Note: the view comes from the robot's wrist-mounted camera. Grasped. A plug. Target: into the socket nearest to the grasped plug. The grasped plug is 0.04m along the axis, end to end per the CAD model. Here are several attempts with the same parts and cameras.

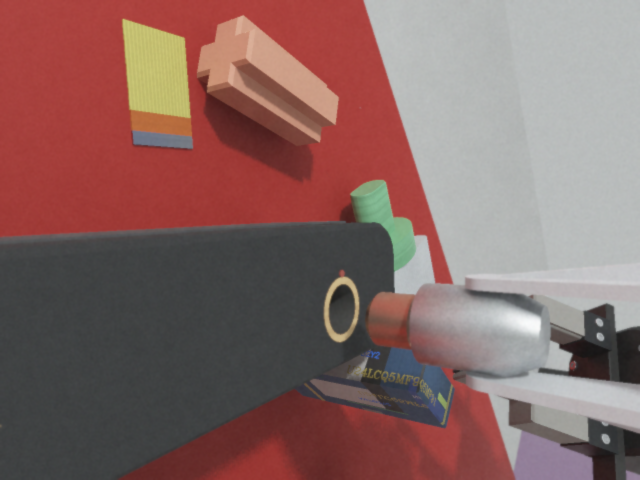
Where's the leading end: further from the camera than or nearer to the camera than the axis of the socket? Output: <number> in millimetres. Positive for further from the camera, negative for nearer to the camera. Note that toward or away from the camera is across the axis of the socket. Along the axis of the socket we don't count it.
-2
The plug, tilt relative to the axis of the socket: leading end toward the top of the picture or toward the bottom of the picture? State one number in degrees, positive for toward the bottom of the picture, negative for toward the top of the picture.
0
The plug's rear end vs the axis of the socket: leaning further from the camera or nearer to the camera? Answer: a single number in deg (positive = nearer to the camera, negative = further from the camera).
0
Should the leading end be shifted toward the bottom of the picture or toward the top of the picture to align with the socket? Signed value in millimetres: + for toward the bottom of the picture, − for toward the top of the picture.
-1
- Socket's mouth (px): (342, 309)
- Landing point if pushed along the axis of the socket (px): (337, 314)

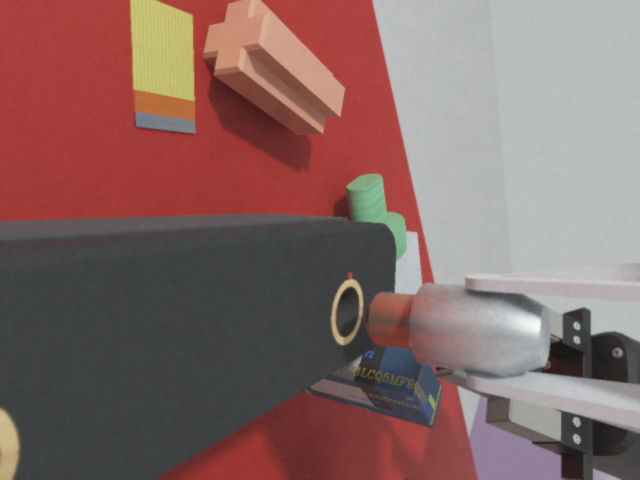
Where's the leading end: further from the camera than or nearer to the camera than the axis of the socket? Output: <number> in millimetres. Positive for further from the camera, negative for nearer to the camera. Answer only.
-2
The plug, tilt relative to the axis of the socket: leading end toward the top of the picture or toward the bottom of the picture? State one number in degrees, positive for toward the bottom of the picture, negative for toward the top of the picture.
3
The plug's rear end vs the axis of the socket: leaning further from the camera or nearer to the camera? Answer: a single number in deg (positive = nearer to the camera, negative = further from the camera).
4
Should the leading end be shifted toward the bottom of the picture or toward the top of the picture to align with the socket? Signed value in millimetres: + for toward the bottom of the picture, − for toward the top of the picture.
0
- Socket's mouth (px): (348, 311)
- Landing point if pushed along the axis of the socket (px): (344, 312)

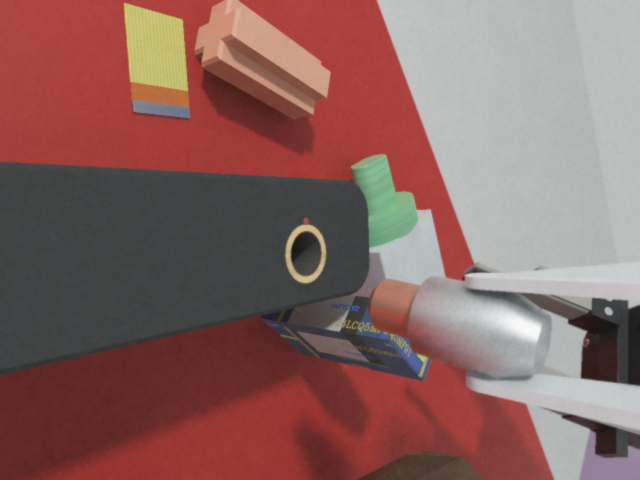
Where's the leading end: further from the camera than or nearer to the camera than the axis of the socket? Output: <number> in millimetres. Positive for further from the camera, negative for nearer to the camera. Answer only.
-2
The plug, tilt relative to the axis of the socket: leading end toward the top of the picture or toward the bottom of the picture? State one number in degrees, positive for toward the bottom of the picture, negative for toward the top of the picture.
-7
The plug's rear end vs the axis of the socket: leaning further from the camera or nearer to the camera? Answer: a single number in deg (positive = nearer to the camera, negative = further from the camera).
-4
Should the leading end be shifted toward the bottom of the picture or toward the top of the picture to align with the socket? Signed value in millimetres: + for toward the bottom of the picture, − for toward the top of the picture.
-12
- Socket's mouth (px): (306, 253)
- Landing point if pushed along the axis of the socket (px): (298, 294)

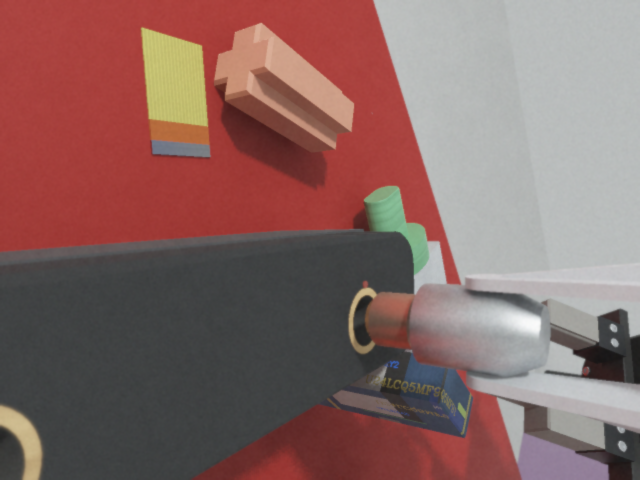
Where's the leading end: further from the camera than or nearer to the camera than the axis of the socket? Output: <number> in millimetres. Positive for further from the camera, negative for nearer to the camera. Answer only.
-5
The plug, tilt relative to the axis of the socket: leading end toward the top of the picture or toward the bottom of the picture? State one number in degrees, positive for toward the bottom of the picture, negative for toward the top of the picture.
0
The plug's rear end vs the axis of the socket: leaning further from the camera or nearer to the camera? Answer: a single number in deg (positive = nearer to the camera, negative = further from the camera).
0
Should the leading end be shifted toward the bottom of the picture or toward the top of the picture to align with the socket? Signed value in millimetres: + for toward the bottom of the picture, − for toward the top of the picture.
1
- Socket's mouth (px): (365, 320)
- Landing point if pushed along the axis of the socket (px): (357, 316)

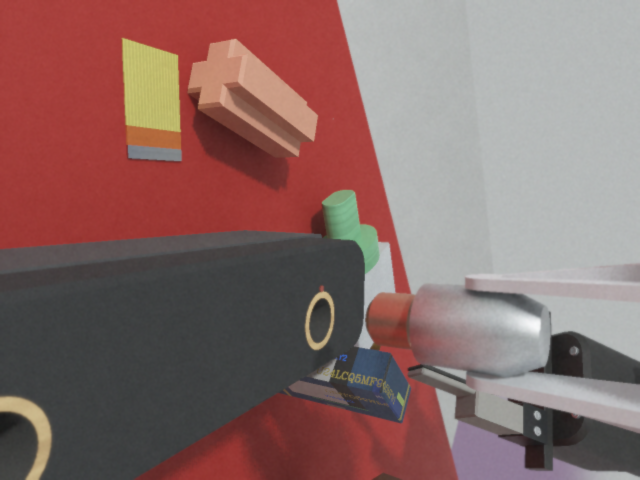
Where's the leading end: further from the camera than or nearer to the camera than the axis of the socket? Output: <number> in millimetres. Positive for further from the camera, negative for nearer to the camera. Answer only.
-14
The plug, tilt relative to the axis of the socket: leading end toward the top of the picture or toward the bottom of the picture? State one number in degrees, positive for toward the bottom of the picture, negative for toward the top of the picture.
2
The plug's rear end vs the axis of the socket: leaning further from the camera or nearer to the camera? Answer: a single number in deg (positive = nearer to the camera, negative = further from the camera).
6
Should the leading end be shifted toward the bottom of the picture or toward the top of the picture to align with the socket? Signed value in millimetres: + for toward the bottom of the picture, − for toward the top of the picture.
3
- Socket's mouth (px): (320, 320)
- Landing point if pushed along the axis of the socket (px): (297, 307)

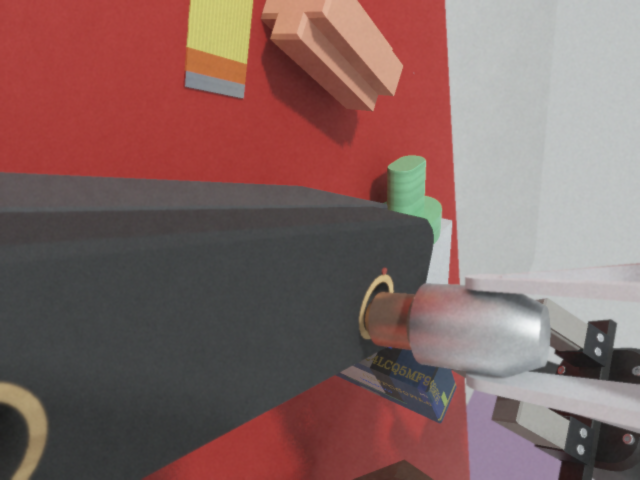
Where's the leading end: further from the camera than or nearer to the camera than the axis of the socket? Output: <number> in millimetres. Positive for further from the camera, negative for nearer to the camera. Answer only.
-3
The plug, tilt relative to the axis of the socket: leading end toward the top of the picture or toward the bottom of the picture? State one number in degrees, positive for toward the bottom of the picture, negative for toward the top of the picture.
12
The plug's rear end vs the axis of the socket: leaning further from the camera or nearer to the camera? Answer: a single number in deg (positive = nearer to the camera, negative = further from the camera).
5
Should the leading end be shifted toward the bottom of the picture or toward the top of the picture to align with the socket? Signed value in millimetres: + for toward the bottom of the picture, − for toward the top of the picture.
-3
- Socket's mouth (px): (377, 306)
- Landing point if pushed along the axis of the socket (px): (369, 316)

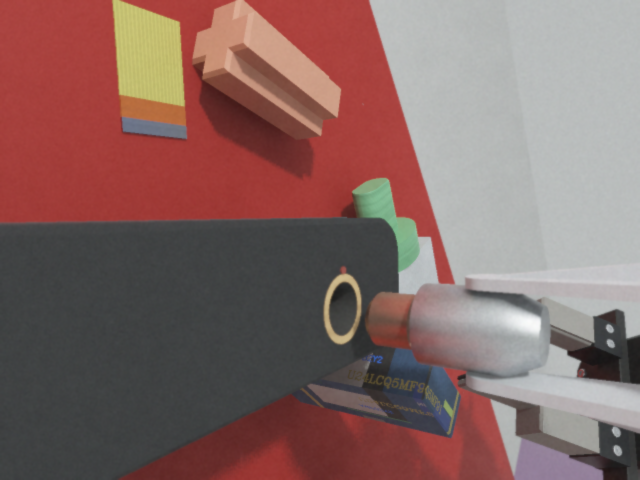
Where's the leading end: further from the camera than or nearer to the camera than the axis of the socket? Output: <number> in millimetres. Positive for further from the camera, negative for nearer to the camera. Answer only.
6
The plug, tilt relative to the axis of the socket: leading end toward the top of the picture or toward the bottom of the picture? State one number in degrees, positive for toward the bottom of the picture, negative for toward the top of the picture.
0
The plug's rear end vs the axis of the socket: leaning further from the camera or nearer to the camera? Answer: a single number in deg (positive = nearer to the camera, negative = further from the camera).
0
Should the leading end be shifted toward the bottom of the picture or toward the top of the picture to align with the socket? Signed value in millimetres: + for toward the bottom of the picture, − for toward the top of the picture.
-2
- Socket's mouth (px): (343, 308)
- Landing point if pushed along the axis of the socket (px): (354, 315)

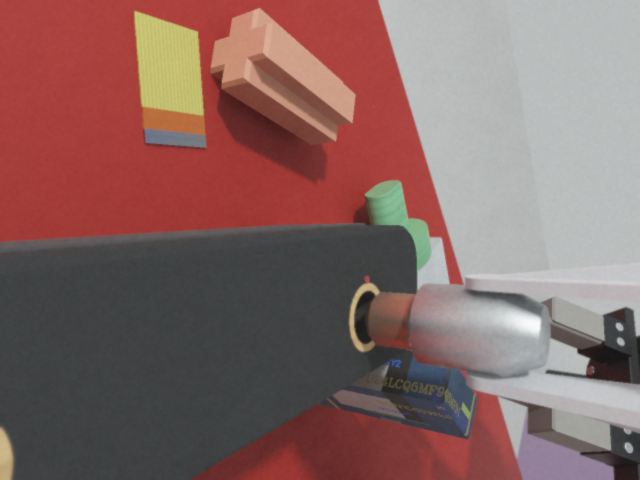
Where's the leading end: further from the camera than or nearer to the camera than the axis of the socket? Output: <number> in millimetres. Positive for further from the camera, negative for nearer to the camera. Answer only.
0
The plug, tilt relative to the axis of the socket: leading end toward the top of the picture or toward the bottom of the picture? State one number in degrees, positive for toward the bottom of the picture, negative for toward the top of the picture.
0
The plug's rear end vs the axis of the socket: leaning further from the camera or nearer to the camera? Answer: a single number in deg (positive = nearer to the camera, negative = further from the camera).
0
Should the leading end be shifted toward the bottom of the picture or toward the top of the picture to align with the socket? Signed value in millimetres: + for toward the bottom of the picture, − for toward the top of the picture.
0
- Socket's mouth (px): (367, 317)
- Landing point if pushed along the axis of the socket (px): (367, 317)
